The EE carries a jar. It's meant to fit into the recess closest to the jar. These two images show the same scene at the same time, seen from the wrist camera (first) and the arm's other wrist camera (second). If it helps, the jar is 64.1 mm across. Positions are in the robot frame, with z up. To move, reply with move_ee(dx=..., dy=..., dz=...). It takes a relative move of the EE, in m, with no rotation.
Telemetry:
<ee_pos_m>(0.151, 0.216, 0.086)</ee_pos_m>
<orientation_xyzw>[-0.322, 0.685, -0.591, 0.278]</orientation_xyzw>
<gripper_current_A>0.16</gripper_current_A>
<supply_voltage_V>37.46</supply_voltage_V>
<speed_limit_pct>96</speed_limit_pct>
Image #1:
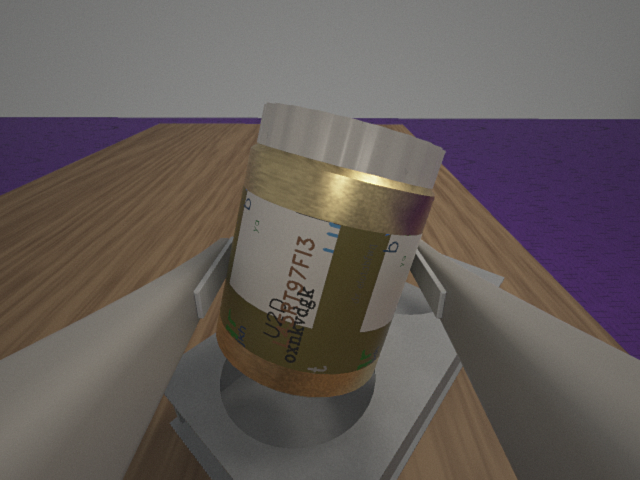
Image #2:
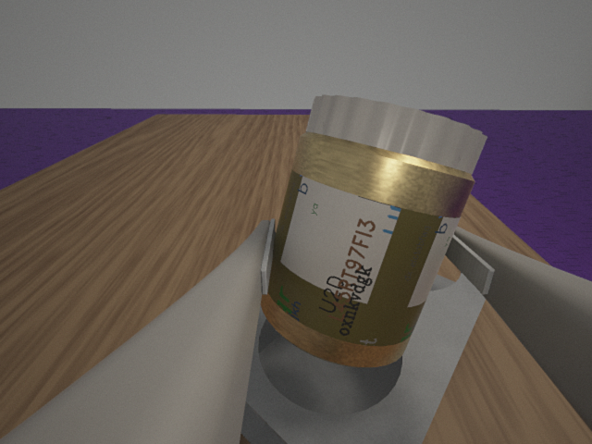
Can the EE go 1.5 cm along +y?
move_ee(dx=0.000, dy=0.015, dz=0.000)

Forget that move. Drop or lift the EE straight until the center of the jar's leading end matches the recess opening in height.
move_ee(dx=0.000, dy=0.000, dz=-0.016)
